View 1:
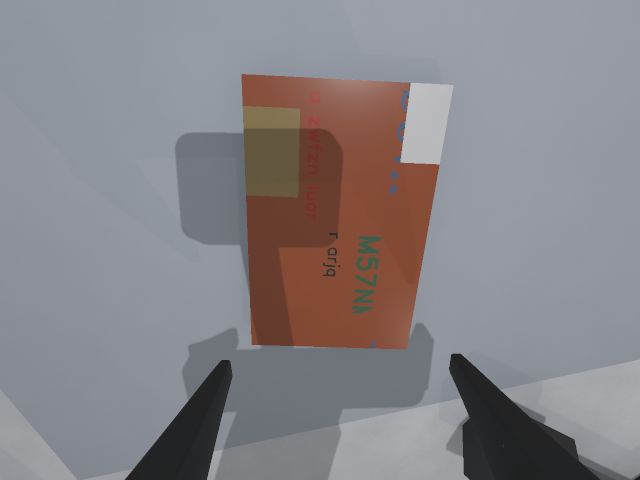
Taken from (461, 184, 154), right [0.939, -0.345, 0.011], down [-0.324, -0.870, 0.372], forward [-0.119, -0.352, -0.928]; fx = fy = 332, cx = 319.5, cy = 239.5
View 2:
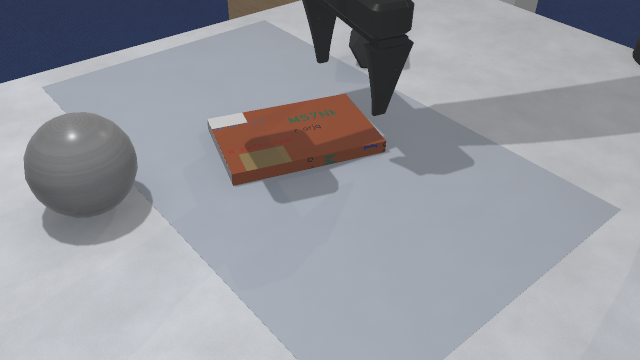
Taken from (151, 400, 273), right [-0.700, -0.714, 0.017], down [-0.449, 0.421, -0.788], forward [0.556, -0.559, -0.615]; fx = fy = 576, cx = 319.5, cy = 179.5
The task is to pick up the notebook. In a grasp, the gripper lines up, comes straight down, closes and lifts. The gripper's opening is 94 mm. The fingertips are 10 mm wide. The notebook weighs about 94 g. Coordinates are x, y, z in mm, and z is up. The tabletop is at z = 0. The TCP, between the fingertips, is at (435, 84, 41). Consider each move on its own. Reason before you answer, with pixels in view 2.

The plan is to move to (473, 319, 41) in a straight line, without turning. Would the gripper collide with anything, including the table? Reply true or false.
Path of the gripper's tip: (348, 86) to (50, 186)
Height above the table: 41 mm to 41 mm
After 194 mm, a finger hits the ball at (99, 129).
Answer: true

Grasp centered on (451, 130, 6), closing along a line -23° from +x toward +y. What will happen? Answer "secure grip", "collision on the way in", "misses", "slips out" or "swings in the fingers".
Open fingertips: (277, 107) and (314, 166)
Their height above the table: 6 mm
Way in: clear.
The fingers overlap it by 5 mm from their tips.
Width at the pads: 82 mm
Once gripped, the pads press on it head-on.
Weight: about 94 g
Center of mass: (294, 135), 1 mm horizontally from the middle of where it's gripped
The pads can hold that.
Answer: secure grip
